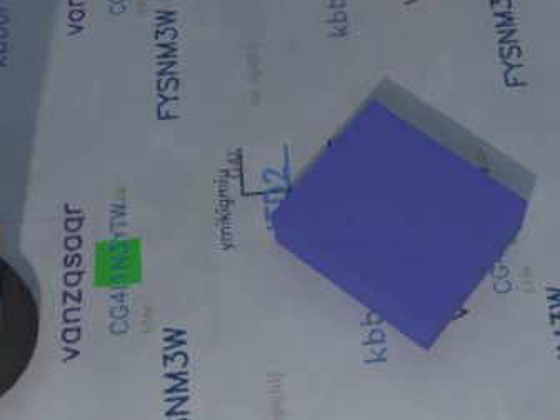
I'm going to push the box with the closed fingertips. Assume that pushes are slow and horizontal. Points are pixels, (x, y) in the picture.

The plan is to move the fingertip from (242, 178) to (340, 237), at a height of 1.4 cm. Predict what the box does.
It slides, and turns counterclockwise by about 15° (seen from above).
